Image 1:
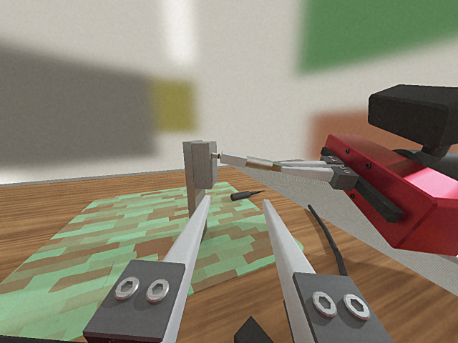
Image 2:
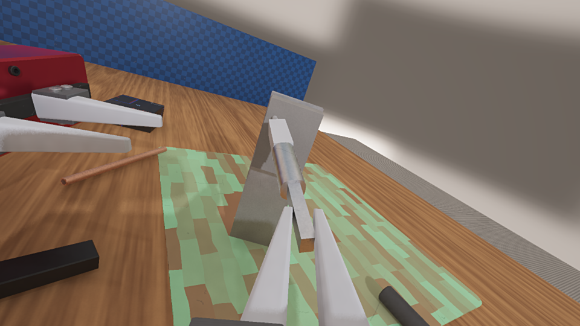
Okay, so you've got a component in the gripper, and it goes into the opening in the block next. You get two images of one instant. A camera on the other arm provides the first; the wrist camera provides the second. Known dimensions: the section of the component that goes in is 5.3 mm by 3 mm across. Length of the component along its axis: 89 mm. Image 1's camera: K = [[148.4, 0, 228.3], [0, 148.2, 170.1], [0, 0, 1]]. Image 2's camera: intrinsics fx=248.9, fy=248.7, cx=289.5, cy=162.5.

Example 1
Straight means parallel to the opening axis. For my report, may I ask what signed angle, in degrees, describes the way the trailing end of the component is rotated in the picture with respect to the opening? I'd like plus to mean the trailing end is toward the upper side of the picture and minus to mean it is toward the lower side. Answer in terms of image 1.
-10.5°
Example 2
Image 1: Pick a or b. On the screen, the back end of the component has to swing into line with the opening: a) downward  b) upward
b
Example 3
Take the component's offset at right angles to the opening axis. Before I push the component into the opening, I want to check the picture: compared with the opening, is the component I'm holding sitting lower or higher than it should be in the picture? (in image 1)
higher
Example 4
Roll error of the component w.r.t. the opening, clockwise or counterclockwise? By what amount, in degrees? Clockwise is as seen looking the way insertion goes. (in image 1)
Hard to tell from this view: probably between 8.0° counterclockwise and 36.0° counterclockwise. A closer look or another angle would help.
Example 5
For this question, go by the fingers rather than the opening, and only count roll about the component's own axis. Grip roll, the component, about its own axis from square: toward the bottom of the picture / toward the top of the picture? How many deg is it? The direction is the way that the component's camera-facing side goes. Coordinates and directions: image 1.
Unclear from this view: probably between 25.0° up and 3.0° down. A closer look or another angle would help.
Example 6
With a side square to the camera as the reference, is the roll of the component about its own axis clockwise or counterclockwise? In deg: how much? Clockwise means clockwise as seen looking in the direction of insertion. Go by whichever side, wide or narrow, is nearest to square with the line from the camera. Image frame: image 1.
Unclear from this view: somewhere between 15.0° clockwise and 71.0° counterclockwise. I'd look again from closer, or from another side.
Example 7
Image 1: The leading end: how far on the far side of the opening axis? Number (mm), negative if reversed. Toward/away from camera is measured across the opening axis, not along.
-4.2
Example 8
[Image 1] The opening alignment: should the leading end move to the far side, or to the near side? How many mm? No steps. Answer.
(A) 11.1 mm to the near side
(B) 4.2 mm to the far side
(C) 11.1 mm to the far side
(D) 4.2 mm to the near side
B
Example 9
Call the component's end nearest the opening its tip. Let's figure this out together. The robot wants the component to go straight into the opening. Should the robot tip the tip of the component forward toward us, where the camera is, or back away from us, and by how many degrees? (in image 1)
Back away from us, 17.3 degrees.
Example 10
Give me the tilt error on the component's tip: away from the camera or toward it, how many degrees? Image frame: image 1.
Toward the camera, 17.3°
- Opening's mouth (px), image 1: (212, 156)
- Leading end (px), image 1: (211, 154)
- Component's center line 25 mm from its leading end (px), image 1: (236, 159)
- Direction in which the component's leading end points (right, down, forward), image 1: [-0.97, -0.17, -0.18]
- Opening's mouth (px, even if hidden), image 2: (280, 123)
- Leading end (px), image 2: (274, 119)
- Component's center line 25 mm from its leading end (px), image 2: (280, 141)
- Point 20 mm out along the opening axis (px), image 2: (278, 131)
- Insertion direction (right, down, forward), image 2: [0.01, -0.35, 0.94]
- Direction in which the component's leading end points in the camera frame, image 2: [-0.17, -0.60, 0.78]
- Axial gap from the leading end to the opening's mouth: 0.9 mm
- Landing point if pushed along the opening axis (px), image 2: (274, 119)
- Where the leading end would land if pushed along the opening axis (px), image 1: (211, 154)
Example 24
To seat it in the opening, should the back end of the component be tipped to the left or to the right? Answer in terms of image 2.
left
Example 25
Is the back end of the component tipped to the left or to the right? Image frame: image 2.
right
